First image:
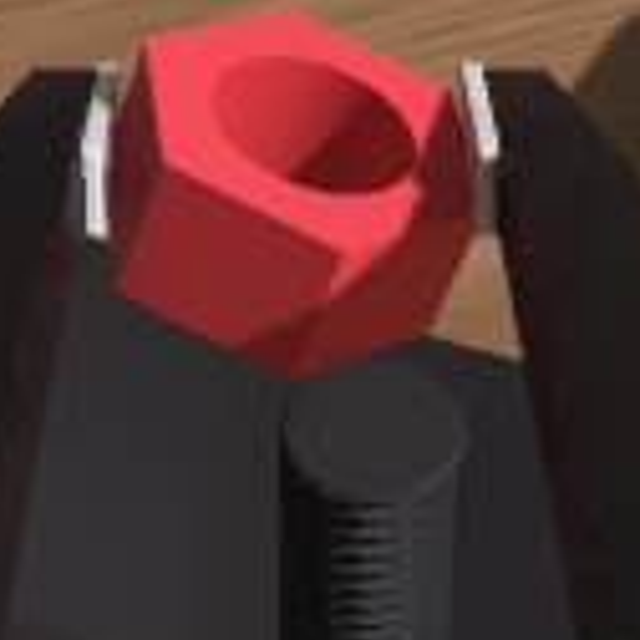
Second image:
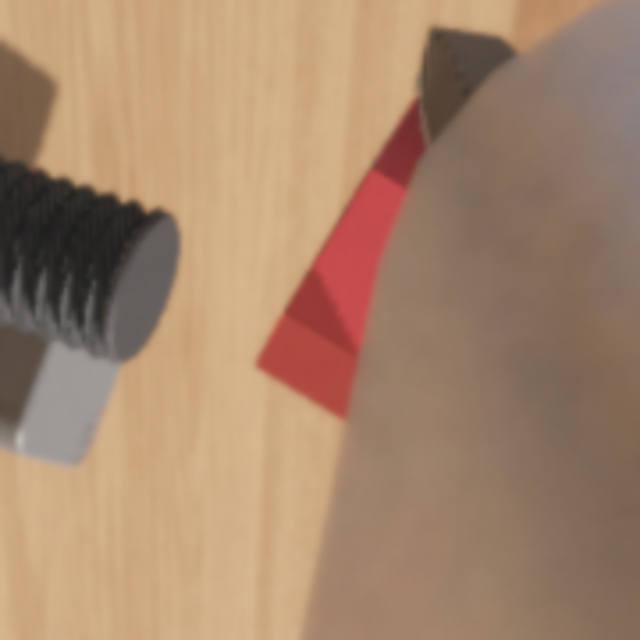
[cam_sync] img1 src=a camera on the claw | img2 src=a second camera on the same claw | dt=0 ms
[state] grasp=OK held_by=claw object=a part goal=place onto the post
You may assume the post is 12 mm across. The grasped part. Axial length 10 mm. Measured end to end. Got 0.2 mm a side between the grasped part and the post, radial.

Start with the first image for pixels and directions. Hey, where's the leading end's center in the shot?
(262, 252)
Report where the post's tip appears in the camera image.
(373, 426)
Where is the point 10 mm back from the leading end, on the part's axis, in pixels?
(313, 126)
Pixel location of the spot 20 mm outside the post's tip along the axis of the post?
(381, 202)
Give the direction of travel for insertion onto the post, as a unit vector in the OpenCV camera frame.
[0.00, 0.82, 0.57]
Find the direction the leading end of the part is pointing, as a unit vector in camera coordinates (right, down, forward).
[-0.30, 0.84, 0.45]
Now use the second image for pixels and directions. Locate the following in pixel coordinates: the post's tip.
(148, 289)
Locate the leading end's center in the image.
(332, 231)
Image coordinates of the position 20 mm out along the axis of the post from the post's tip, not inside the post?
(411, 380)
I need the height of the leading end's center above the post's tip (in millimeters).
11.3
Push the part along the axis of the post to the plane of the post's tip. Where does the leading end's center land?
(187, 184)
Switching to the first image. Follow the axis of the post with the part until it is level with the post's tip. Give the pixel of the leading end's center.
(263, 373)
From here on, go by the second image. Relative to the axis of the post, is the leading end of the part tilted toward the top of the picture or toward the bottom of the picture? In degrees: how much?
13 degrees up
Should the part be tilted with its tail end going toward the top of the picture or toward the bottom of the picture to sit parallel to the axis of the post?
up
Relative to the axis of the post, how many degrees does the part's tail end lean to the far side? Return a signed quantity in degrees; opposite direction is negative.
14
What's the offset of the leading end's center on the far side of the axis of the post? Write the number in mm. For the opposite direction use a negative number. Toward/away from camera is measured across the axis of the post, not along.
0.8
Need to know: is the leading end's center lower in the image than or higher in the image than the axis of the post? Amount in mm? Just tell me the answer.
8.0 mm higher
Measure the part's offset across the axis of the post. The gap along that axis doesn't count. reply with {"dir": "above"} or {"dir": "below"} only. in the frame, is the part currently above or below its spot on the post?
{"dir": "above"}
